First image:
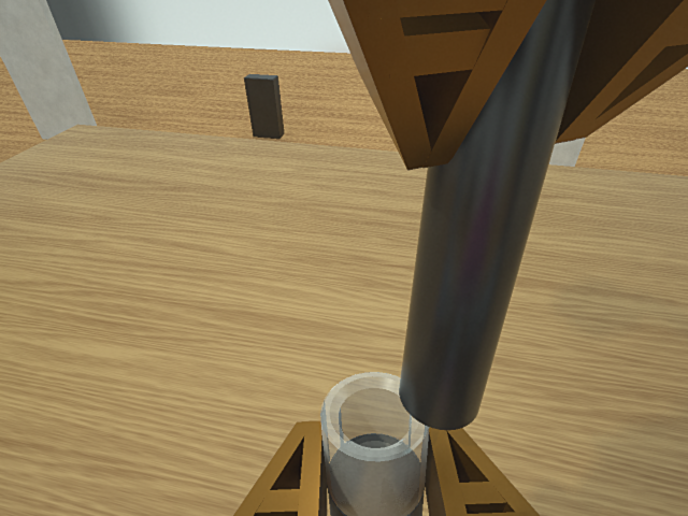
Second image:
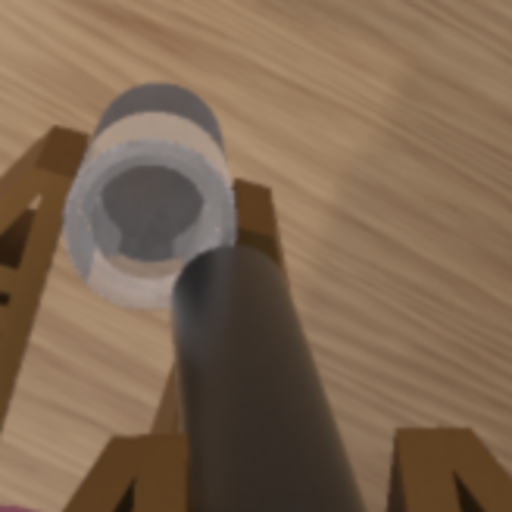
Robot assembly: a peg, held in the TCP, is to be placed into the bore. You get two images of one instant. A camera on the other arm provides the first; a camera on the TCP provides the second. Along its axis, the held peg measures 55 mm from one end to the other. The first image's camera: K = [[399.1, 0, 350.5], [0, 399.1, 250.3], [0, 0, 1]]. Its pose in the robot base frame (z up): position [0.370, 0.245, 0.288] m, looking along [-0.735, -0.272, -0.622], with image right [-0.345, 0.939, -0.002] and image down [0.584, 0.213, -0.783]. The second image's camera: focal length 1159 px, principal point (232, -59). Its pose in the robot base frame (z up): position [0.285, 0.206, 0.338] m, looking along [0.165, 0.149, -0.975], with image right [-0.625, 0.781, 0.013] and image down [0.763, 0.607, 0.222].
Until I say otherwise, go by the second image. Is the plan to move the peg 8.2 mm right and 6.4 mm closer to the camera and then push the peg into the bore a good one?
Not yet. That move goes the wrong way. Swing the peg's back end 3 degrees left and 4 degrees closer to the camera, pivoting on its tip. Shift the peg 8.2 mm left and 6.4 mm closer to the camera. Then slide it straight in.
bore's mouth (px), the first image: (374, 409)
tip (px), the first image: (438, 395)
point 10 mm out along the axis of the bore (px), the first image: (374, 365)
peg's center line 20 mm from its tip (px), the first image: (459, 290)
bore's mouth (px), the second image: (149, 225)
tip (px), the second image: (230, 303)
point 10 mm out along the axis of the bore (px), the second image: (147, 253)
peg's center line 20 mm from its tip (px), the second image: (250, 398)
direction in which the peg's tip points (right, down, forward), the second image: [-0.09, -0.09, 0.99]
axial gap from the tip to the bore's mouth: 6.7 mm
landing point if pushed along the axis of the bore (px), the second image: (227, 282)
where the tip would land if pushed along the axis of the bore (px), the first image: (436, 424)
